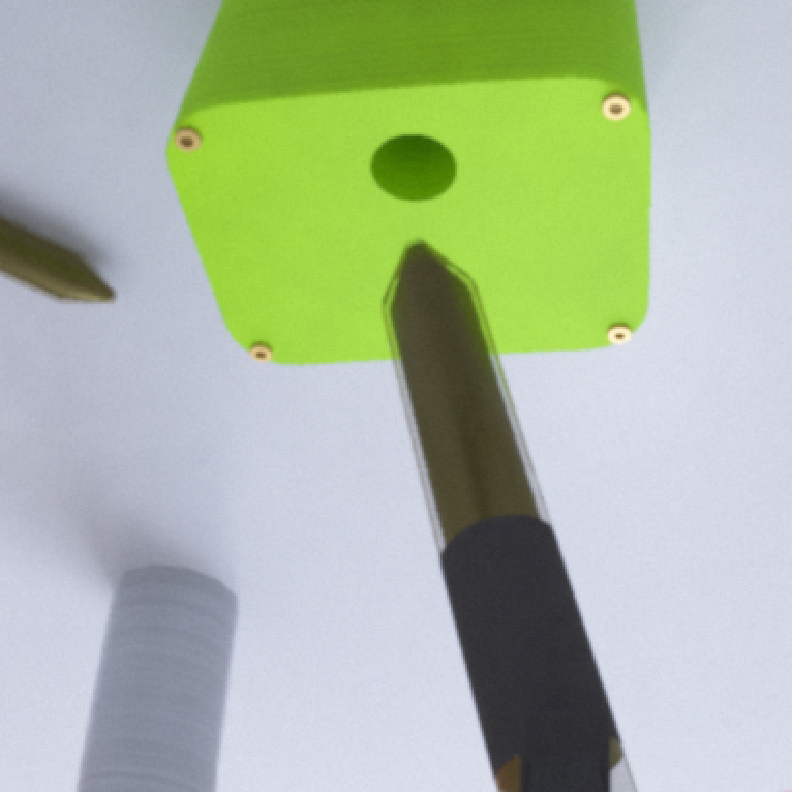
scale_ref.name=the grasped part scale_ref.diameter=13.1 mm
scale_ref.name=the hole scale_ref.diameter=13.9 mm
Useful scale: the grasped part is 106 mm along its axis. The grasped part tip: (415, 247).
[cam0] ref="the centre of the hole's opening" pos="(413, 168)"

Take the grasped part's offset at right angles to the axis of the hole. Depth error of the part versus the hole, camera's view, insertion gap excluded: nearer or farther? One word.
nearer

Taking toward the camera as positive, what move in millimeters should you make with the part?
-6 mm

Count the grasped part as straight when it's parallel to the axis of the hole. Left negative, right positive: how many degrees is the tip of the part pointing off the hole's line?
-13°

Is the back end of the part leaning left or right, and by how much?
Right, 13°

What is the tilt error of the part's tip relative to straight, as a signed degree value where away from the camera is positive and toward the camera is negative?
+5°

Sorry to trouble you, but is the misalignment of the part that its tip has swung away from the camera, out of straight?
Yes

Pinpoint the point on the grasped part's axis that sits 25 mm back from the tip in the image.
(449, 372)

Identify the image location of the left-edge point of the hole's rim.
(370, 164)

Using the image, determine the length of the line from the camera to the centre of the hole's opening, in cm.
18.6 cm

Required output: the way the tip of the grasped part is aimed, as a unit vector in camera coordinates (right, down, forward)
[-0.26, -0.77, 0.58]

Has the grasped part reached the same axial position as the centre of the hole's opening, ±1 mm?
no

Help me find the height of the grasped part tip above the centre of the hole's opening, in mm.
25

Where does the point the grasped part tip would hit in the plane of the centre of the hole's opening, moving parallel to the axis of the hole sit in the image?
(427, 138)

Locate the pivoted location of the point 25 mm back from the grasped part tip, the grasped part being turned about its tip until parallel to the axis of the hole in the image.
(402, 382)
